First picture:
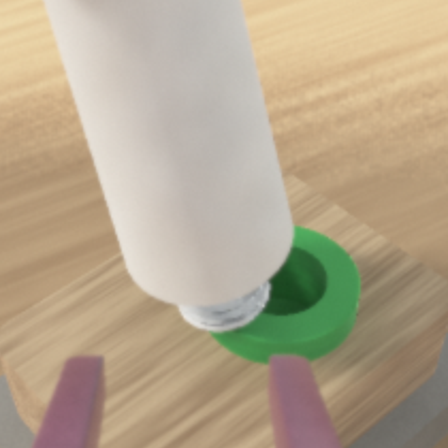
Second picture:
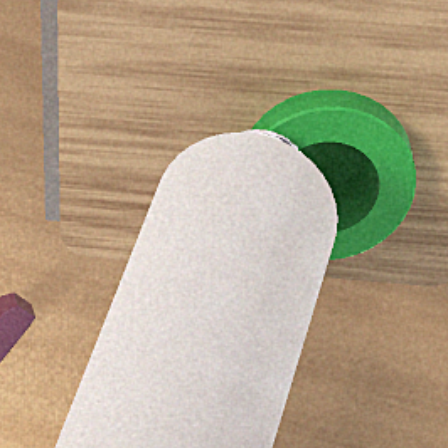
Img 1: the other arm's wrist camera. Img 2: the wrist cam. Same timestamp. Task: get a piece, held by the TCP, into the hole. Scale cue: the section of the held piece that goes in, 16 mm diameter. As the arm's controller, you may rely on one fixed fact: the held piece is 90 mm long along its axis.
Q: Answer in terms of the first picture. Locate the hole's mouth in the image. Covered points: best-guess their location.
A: (279, 278)

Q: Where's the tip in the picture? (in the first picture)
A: (223, 295)

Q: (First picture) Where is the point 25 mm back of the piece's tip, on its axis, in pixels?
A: (194, 190)

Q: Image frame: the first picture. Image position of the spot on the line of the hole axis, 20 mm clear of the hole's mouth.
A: (284, 192)

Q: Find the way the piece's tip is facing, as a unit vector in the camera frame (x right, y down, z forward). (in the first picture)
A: [0.20, 0.62, 0.76]

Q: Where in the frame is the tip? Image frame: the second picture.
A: (259, 175)

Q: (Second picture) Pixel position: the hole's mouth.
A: (326, 189)

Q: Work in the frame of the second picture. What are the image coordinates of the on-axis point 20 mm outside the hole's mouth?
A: (332, 260)

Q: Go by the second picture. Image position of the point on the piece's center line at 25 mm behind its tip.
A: (232, 253)

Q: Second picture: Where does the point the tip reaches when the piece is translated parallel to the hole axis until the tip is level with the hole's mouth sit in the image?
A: (259, 169)

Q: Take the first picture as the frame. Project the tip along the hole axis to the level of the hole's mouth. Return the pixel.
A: (223, 302)

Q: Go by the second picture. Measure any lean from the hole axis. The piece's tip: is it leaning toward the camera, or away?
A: away

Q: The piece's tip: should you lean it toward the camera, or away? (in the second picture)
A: toward

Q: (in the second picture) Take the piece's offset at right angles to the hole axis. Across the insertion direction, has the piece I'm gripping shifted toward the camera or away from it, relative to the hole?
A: It has shifted toward the camera.

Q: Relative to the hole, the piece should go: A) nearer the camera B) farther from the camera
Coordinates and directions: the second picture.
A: B

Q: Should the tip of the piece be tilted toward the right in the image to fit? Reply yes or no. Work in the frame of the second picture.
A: no

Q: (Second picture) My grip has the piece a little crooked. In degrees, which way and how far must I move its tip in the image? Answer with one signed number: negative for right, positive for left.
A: 8°

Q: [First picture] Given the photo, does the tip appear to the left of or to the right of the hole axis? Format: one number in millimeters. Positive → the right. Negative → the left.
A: -9.5

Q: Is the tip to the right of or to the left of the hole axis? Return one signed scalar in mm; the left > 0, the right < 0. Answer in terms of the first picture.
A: +9.5

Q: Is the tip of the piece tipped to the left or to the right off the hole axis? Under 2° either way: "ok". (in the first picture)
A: right

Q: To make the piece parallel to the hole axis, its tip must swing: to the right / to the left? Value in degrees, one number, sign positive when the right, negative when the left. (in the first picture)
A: -9

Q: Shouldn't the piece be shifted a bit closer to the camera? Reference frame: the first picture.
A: No

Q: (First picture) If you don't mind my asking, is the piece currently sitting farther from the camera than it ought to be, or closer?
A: closer
